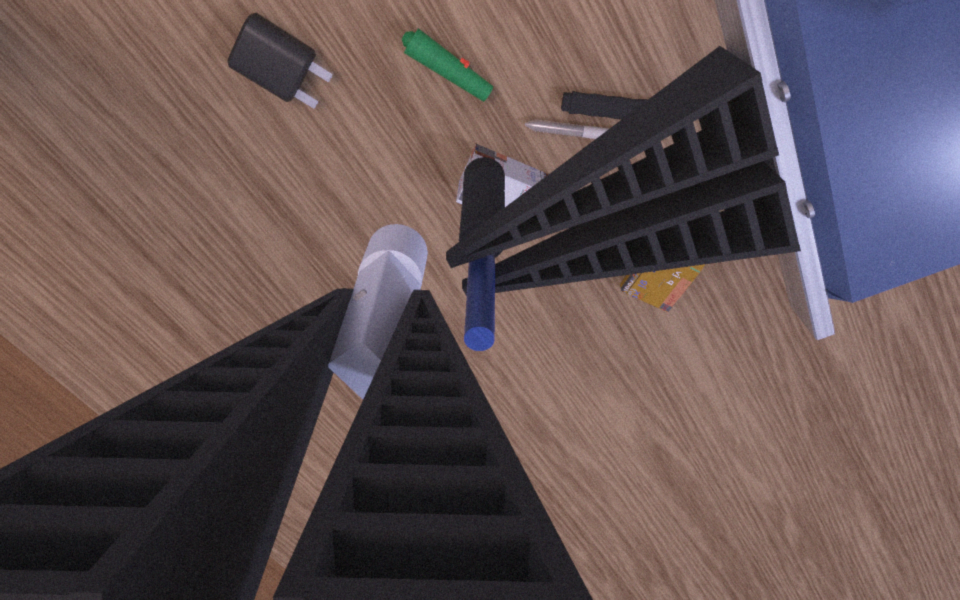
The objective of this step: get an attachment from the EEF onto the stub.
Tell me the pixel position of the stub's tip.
[479, 339]
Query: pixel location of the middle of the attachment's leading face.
[398, 251]
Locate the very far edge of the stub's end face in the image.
[477, 351]
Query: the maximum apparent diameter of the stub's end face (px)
31 px
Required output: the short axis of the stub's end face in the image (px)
24 px
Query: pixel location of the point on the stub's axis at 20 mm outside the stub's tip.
[477, 394]
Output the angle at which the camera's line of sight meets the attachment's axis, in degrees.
26°
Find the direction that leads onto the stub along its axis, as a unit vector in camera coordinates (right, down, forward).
[0.02, -0.57, 0.82]
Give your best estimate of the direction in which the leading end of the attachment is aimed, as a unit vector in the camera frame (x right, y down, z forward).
[0.02, -0.49, 0.87]
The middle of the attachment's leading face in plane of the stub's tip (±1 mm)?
yes
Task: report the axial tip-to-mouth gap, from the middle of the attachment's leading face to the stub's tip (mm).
0.7 mm
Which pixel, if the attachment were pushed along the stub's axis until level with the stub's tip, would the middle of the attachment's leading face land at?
[398, 249]
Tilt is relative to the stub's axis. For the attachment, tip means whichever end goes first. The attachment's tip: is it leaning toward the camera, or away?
away
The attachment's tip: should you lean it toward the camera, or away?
toward
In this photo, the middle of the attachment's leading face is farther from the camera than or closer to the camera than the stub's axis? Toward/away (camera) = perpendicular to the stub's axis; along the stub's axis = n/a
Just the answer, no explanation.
closer
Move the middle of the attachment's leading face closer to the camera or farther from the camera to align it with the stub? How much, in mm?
farther, 22.8 mm
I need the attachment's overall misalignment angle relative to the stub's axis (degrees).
5°
